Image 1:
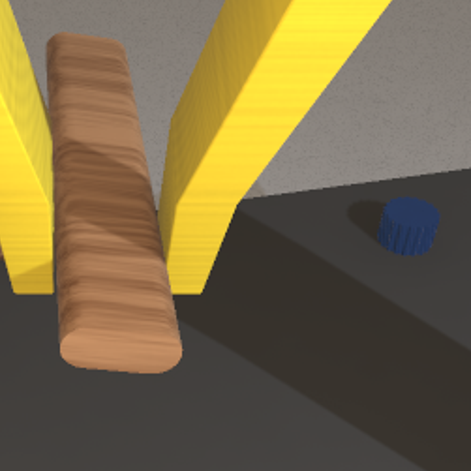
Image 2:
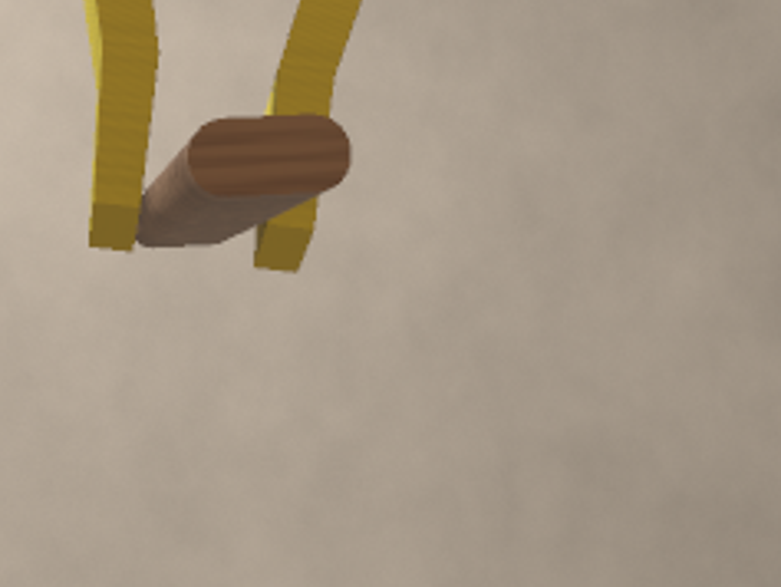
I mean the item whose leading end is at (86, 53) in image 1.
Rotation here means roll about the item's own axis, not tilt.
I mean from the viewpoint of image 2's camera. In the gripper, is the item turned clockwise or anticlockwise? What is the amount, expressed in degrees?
10° anticlockwise
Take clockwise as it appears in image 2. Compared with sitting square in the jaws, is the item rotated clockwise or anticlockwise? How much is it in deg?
10° anticlockwise
